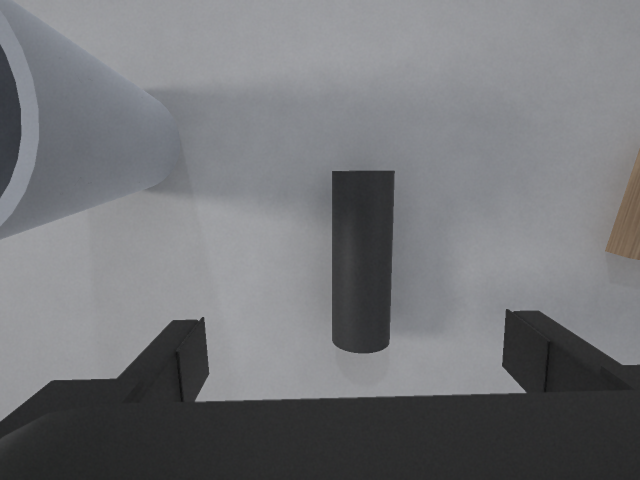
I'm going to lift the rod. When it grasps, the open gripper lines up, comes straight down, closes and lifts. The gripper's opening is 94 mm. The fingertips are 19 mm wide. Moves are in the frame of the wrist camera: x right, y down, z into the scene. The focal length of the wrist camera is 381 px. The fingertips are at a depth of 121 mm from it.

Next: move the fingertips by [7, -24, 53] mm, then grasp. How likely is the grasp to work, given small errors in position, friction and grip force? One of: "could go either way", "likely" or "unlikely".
likely

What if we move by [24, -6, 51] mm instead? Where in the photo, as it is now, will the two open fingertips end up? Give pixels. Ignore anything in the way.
[294, 300] and [503, 294]

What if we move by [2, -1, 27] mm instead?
[232, 325] and [475, 318]

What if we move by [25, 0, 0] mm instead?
[287, 345] and [584, 337]

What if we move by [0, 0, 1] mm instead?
[207, 345] and [502, 337]

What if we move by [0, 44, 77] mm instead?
[250, 390] and [432, 385]

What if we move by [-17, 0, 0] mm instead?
[152, 345] and [449, 337]

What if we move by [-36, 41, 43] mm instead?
[153, 413] and [372, 407]

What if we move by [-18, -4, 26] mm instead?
[181, 318] and [425, 311]
